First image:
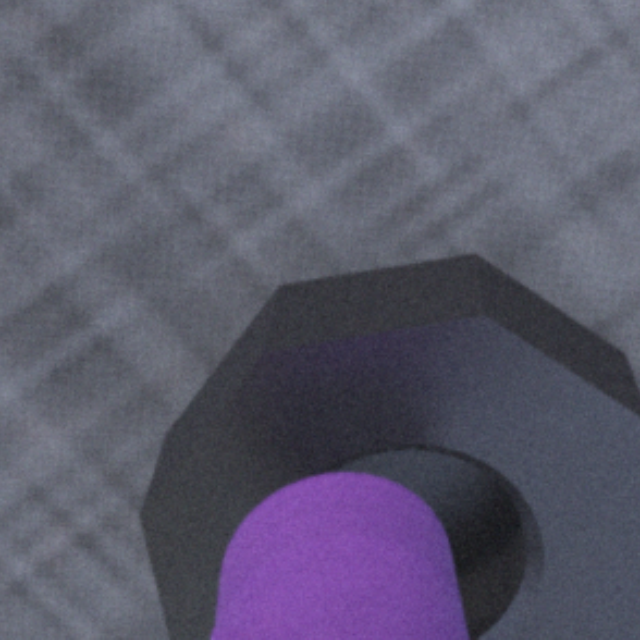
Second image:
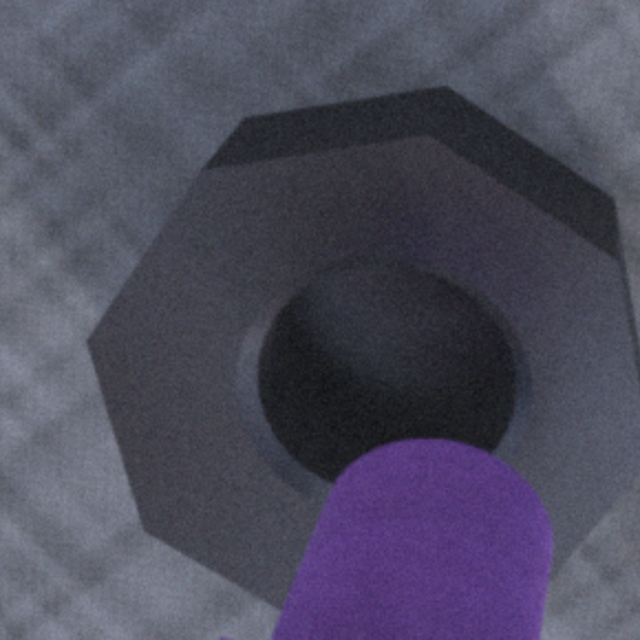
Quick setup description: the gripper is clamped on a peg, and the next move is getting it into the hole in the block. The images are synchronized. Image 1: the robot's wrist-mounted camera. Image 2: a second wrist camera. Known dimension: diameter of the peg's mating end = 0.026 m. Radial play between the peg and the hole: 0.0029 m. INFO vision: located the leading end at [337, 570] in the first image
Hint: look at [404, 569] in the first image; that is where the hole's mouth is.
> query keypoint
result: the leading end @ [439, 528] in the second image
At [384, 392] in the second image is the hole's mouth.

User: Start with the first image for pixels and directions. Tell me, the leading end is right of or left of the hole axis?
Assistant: Left
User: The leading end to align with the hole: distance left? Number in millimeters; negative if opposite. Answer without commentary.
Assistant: -8.0
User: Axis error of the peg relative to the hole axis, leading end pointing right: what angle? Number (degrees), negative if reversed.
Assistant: -4
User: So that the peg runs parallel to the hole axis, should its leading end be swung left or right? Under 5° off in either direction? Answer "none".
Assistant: none
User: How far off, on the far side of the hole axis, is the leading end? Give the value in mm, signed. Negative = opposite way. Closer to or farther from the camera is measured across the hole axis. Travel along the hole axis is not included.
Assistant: -9.4
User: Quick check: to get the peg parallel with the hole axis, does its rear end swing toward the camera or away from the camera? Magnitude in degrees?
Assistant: Away, 4°
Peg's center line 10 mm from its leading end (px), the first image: [340, 621]
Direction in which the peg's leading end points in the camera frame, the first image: [-0.20, -0.21, 0.96]
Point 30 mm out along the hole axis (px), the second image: [339, 544]
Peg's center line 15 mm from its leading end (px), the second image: [413, 624]
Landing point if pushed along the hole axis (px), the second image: [451, 462]
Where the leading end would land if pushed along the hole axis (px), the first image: [342, 505]
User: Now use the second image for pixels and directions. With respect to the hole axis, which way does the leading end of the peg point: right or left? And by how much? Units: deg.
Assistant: Right, 3°
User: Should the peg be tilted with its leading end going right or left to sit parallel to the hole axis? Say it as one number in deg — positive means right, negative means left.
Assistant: -3
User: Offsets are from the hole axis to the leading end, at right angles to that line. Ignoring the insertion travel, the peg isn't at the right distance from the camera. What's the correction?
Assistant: Bring it closer to the camera.
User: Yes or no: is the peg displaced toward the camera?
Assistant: No
